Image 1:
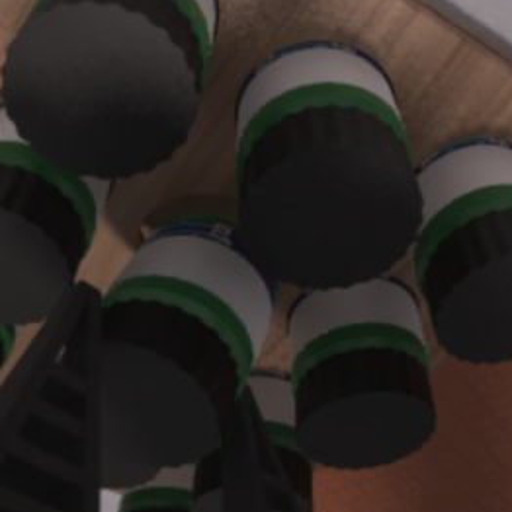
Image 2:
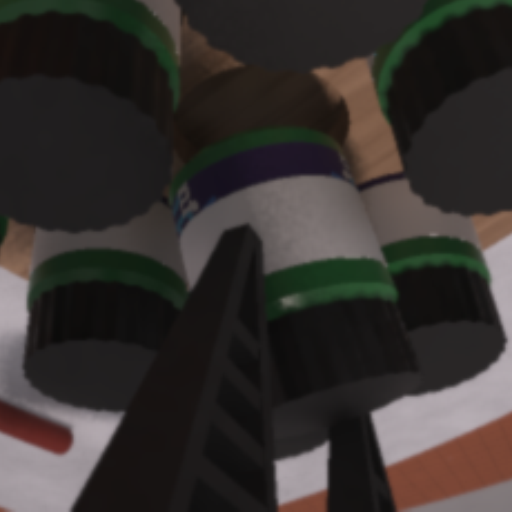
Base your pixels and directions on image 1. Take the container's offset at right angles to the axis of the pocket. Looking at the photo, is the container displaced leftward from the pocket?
No
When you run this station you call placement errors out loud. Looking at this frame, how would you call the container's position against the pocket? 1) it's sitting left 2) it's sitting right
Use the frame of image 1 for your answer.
2
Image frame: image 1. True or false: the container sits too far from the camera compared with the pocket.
False
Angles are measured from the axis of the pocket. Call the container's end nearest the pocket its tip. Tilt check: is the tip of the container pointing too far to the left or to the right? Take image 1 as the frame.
right
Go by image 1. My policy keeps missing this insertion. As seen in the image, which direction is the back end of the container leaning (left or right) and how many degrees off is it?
Left, 14 degrees
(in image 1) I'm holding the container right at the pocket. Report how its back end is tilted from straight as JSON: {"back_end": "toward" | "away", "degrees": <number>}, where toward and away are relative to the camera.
{"back_end": "toward", "degrees": 7}
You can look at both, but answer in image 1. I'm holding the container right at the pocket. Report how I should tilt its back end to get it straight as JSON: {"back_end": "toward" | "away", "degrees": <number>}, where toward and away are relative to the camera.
{"back_end": "away", "degrees": 7}
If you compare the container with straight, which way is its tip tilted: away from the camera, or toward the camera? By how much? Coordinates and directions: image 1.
Away from the camera, 7 degrees
